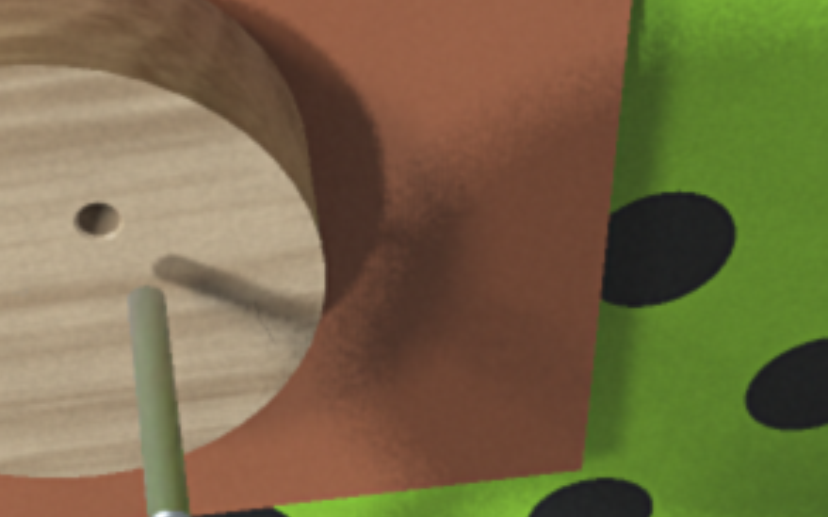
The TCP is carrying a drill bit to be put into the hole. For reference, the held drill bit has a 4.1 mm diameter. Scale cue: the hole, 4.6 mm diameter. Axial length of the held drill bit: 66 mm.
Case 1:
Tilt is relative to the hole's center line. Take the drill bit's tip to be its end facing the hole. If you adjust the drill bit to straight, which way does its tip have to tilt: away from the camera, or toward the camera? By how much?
Away from the camera, 3.9 degrees
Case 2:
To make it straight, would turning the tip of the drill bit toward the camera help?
No
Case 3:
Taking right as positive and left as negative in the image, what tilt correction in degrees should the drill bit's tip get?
3.5°
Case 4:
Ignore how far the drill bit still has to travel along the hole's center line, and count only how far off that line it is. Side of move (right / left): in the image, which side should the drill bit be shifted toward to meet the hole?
Left
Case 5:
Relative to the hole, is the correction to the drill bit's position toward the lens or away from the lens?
Toward the lens
